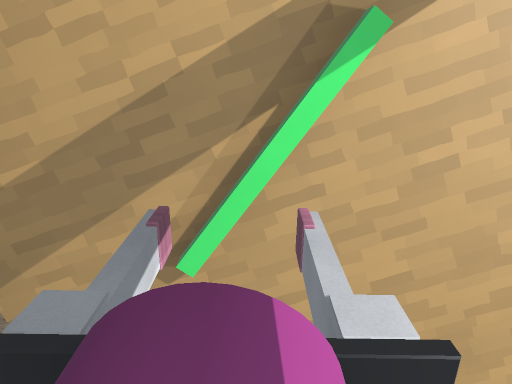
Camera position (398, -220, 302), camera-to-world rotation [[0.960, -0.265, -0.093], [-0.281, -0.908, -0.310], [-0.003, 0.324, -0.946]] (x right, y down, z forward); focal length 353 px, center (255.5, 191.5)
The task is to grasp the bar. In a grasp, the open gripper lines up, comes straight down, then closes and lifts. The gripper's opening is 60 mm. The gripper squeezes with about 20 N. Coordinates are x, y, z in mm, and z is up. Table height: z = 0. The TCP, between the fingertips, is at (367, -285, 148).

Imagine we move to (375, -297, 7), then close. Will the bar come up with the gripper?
Yes.
